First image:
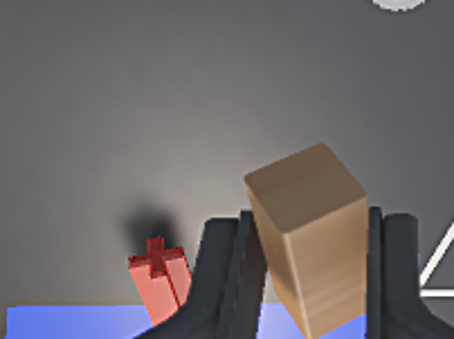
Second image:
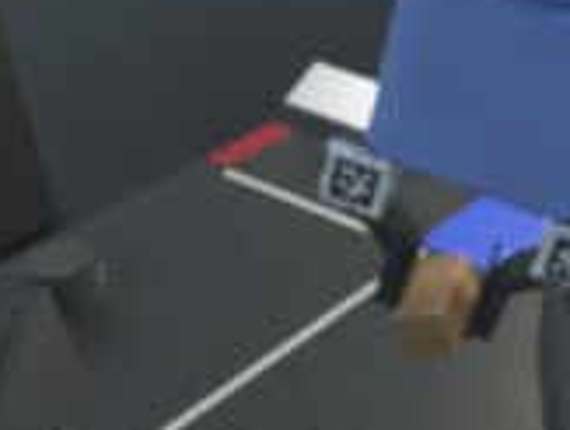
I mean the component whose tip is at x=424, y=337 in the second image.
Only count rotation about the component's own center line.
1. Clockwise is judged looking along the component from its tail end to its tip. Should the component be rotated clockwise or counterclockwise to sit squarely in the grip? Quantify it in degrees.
Counterclockwise, 32 degrees

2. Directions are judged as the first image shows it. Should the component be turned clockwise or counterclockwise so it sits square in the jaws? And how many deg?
Clockwise, 32 degrees

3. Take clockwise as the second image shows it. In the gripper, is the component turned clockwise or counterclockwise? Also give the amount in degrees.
Counterclockwise, 32 degrees

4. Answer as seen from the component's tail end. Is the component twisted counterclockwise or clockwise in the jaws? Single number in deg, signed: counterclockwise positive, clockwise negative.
-32
